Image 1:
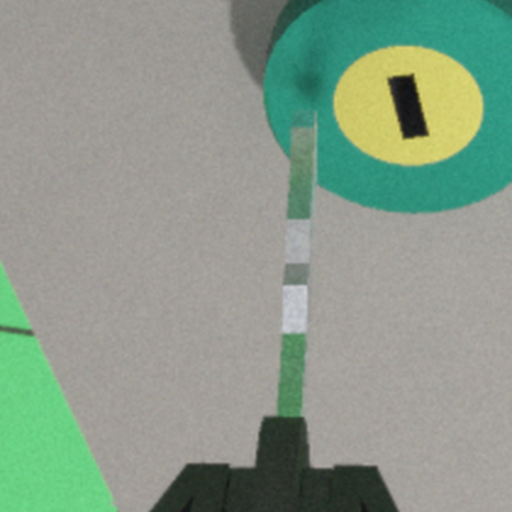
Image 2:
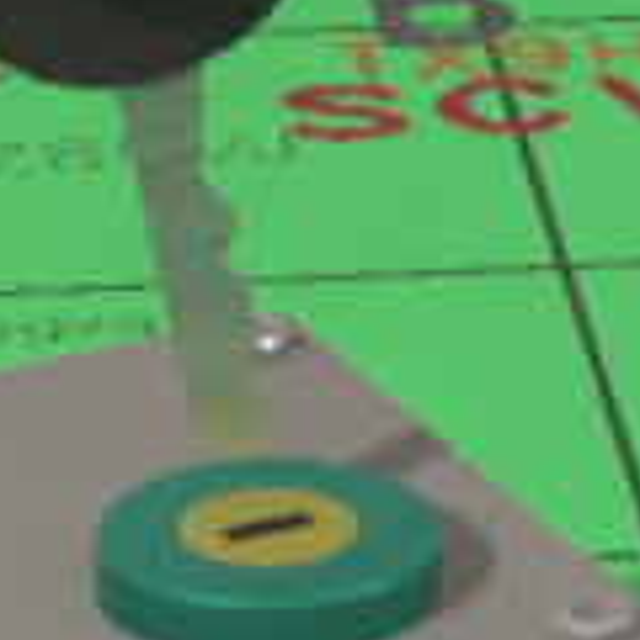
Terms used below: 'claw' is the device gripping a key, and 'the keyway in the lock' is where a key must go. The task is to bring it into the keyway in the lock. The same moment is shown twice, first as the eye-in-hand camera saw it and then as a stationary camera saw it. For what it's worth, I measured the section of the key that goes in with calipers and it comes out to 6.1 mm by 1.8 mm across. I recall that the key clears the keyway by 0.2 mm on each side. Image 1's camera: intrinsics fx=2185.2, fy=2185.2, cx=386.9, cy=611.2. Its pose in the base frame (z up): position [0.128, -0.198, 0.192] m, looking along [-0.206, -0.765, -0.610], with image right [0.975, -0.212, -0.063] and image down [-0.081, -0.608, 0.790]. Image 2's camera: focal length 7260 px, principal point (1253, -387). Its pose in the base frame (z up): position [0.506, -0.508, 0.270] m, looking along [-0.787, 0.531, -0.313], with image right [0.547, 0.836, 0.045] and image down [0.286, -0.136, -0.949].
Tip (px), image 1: (305, 116)
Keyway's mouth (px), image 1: (408, 106)
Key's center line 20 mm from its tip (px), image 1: (295, 326)
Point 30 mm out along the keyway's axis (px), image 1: (384, 374)
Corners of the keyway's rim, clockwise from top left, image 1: (386, 76), (413, 72), (429, 136), (402, 139)
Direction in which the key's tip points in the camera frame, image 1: [0.02, -0.90, 0.43]
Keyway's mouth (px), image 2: (268, 527)
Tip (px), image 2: (244, 451)
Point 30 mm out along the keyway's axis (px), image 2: (270, 124)
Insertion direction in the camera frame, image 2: [-0.05, 0.95, 0.31]
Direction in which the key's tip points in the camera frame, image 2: [0.14, 0.90, 0.41]
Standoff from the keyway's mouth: 2.0 mm
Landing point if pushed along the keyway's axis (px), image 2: (244, 478)
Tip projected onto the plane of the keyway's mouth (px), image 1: (307, 100)

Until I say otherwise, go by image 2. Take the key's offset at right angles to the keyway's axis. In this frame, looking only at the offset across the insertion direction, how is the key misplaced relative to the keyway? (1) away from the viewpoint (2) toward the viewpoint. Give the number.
1

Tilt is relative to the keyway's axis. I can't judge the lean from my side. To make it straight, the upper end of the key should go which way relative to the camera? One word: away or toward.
away

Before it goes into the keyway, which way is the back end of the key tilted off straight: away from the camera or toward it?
The back end is tilted 5° toward the camera.

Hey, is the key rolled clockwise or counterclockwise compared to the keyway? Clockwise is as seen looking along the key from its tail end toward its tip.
Clockwise

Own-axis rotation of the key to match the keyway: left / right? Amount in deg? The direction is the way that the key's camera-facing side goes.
12° right

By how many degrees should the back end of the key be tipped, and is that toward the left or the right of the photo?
11°, toward the right.

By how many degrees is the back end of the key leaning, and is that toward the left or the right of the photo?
11°, toward the left.

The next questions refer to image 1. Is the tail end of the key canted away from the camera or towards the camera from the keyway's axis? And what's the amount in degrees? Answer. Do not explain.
12° away

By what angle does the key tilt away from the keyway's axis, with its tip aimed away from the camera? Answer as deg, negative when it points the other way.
-12
